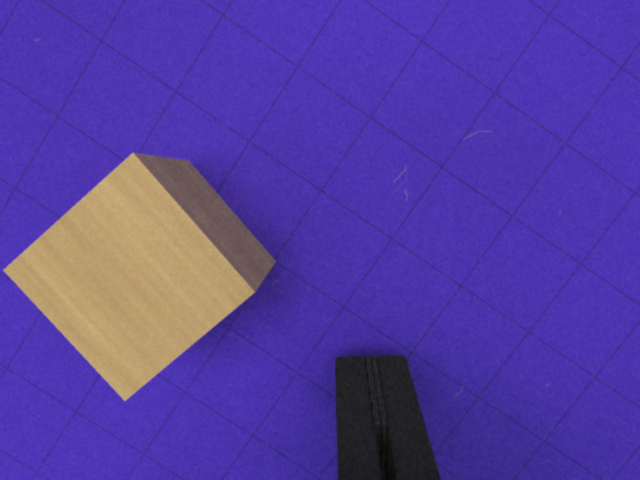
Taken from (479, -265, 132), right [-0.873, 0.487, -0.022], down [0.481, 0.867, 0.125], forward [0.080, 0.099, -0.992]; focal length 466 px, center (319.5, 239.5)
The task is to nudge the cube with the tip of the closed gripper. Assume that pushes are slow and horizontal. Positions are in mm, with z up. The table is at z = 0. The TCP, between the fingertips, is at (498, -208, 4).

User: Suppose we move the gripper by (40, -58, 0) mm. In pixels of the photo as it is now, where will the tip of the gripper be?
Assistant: (147, 281)

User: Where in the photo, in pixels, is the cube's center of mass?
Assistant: (161, 265)

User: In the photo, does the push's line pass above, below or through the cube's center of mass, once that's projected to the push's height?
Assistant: Below it

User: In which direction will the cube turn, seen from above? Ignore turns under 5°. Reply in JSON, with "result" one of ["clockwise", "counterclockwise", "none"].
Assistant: {"result": "clockwise"}

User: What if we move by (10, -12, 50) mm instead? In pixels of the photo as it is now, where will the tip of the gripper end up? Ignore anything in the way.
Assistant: (314, 473)

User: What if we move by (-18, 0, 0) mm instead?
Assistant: (425, 357)

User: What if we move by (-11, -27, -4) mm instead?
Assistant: (357, 285)

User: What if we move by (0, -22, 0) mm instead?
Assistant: (333, 320)
